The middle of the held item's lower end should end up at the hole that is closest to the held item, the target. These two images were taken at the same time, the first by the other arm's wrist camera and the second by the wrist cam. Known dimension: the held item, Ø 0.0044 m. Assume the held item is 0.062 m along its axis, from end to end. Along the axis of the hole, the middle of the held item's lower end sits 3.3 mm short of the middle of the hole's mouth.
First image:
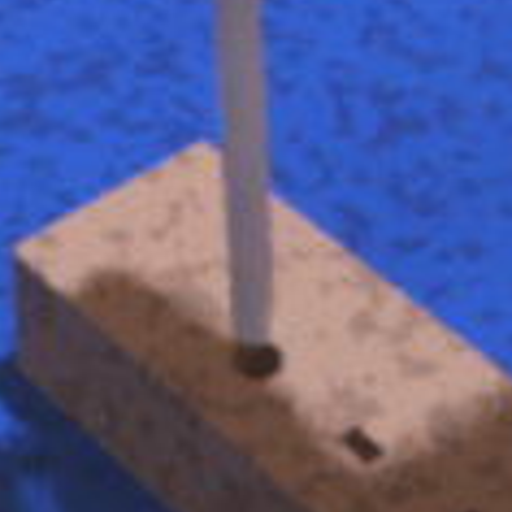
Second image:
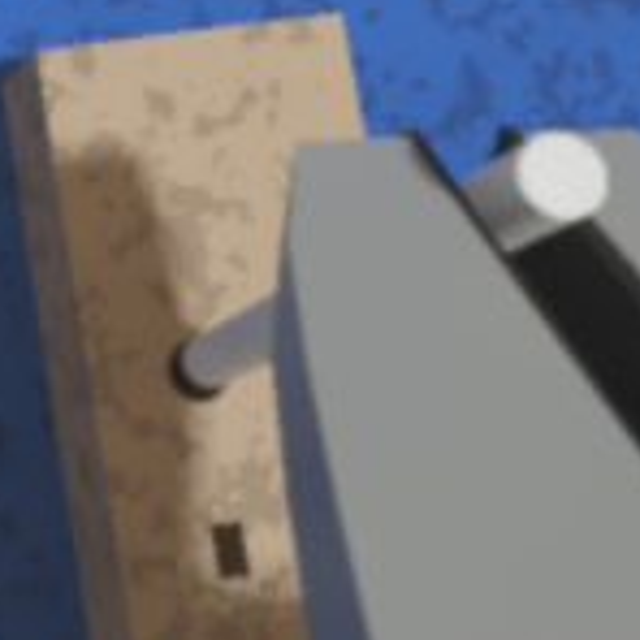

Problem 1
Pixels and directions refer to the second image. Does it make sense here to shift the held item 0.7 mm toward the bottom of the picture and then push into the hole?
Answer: Not yet. Tilt the held item's back end 7.5° toward the bottom of the picture, pivoting on its tip. Then make that move, and guide it straight in.
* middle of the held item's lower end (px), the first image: [254, 331]
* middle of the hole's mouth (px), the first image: [258, 359]
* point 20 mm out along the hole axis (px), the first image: [262, 210]
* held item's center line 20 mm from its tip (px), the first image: [244, 165]
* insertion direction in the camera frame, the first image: [0.01, 0.79, 0.61]
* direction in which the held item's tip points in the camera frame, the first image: [0.07, 0.86, 0.51]
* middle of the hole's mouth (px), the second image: [199, 370]
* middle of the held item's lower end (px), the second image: [209, 361]
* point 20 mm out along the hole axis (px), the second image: [274, 366]
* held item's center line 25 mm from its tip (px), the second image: [312, 306]
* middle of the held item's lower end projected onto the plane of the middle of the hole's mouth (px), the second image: [198, 361]
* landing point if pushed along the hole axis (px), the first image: [254, 355]
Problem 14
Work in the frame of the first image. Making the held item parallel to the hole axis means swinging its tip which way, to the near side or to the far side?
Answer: far side
